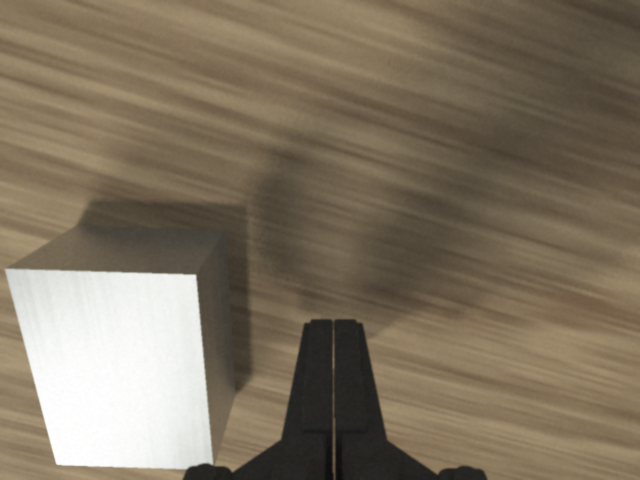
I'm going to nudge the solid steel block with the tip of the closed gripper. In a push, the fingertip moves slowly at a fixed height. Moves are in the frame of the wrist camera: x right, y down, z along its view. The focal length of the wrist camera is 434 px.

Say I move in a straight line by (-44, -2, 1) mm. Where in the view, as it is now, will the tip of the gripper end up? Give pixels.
(179, 349)

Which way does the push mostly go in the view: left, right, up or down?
left

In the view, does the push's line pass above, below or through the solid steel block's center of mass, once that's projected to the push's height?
Through it

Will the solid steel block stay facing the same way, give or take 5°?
Yes.

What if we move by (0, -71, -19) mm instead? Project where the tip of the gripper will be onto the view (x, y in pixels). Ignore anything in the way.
(336, 83)

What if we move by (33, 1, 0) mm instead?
(450, 360)

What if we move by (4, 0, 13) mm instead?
(345, 344)

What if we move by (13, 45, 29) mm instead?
(366, 463)

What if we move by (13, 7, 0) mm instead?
(377, 380)

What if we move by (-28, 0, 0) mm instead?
(235, 355)
